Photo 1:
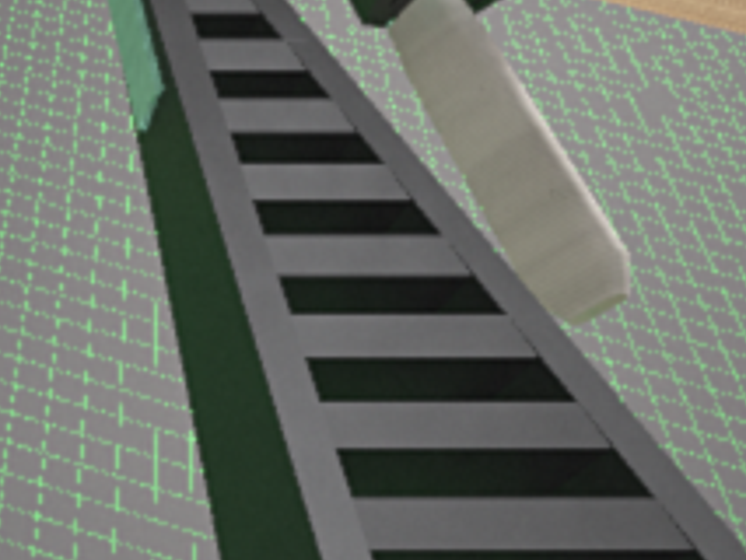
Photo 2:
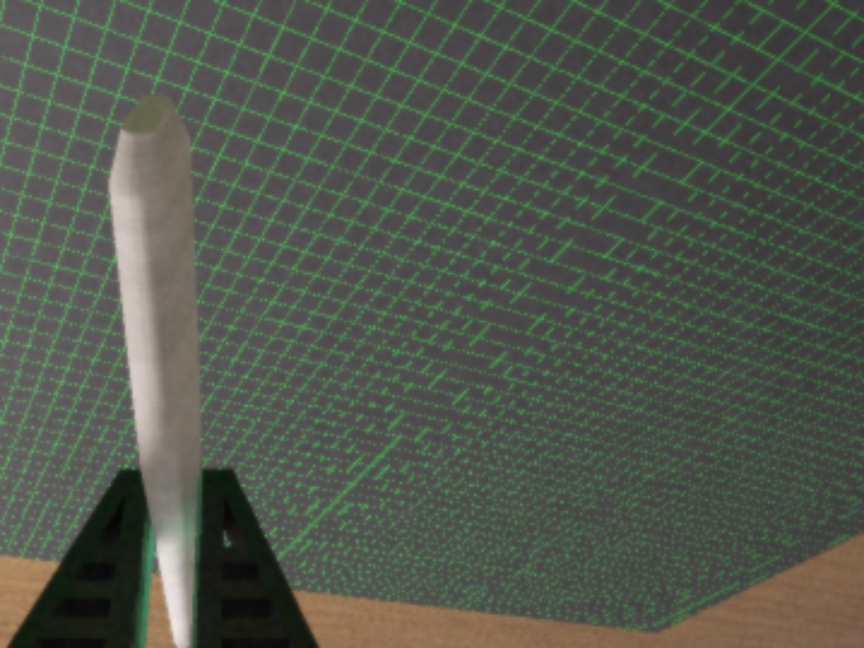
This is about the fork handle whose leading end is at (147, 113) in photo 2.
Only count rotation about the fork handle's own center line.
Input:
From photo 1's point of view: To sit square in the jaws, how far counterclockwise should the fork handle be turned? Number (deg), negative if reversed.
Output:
13
